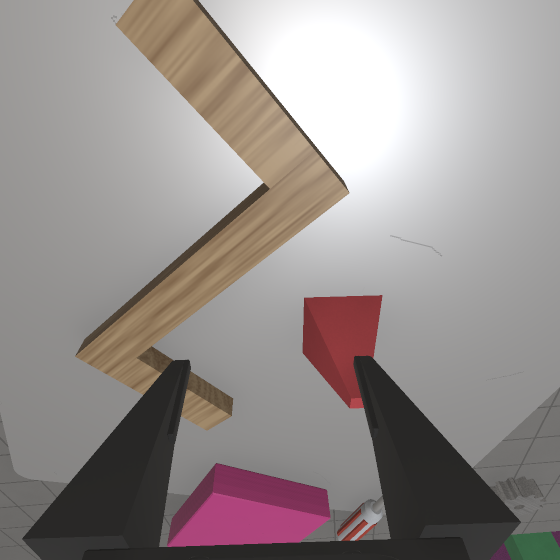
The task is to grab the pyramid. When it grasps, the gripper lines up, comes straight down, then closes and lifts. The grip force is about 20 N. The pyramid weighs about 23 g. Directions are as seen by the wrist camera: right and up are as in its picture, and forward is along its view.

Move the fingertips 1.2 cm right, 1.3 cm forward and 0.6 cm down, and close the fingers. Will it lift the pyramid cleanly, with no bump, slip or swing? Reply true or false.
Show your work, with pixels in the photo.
Open fingertips: (225, 369) and (376, 366)
Their height above the table: 2.8 cm
Way in: clear.
The fingers overlap it by 1.8 cm from their tips.
Width at the pads: 1.7 cm
Once gripped, the pads press on it about 20° from head-on.
Weight: about 23 g
Center of mass: (344, 345), 0.2 cm horizontally from the middle of where it's gripped
The pads can hold that.
Answer: true
